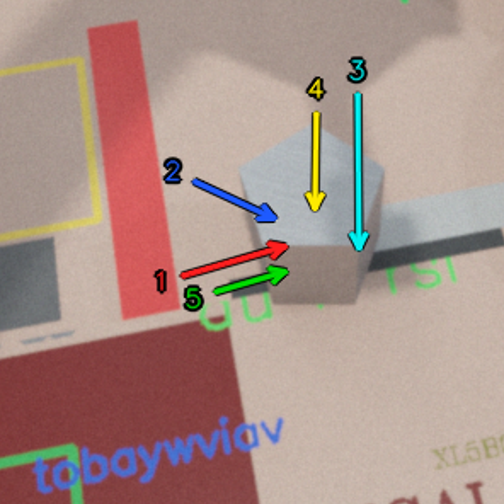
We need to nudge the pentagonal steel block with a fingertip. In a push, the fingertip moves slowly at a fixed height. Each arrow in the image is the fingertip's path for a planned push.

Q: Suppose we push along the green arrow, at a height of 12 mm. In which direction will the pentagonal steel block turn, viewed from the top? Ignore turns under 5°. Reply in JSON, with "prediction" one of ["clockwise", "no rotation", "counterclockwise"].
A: {"prediction": "counterclockwise"}
